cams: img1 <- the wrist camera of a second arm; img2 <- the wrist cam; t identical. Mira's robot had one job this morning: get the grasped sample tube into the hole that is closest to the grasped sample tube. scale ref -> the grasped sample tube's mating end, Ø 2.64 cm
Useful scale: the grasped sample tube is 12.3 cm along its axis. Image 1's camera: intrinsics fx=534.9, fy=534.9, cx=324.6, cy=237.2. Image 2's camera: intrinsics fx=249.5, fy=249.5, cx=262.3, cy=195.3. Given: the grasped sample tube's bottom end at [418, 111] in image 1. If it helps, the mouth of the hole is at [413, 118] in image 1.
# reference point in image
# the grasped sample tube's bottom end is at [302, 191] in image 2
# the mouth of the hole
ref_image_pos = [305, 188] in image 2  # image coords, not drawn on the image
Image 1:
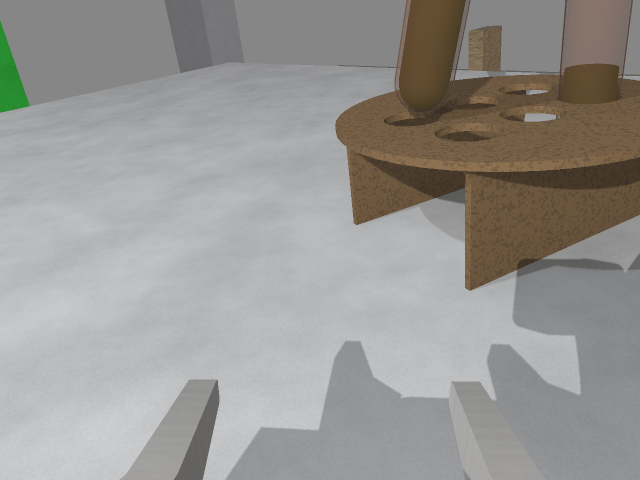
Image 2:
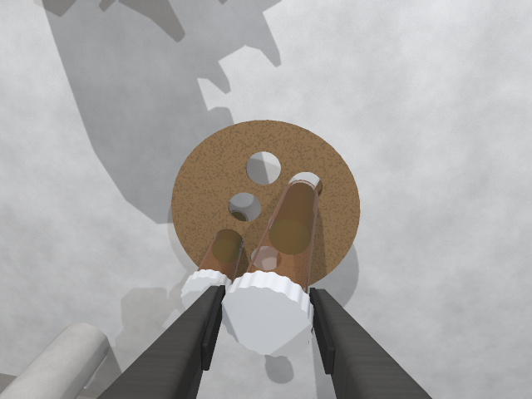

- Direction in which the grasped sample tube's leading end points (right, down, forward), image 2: [0.25, -0.39, 0.89]
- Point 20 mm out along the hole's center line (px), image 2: [307, 197]
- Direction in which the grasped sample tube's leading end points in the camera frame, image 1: [-0.09, 0.88, 0.48]
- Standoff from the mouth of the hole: 3.2 mm

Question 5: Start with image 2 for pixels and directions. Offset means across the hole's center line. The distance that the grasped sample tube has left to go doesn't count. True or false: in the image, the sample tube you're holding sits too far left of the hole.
True

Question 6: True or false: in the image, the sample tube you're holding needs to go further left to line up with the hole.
False
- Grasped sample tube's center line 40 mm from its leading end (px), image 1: [435, 18]
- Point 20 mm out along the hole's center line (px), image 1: [411, 74]
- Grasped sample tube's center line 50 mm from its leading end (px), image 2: [293, 221]

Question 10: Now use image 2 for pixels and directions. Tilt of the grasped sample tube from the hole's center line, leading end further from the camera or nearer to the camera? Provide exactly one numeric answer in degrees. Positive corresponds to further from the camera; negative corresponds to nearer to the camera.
-0.6

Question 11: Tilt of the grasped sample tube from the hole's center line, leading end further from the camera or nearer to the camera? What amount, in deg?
Nearer, 0.6°

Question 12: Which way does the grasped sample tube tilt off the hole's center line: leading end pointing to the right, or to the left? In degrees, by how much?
Right, 11.7°
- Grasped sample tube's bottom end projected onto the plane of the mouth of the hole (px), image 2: [301, 189]
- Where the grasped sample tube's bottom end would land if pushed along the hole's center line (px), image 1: [418, 118]
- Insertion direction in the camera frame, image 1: [0.11, 0.90, 0.43]

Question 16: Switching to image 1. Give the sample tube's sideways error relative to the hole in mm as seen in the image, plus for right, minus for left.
+2.6 mm
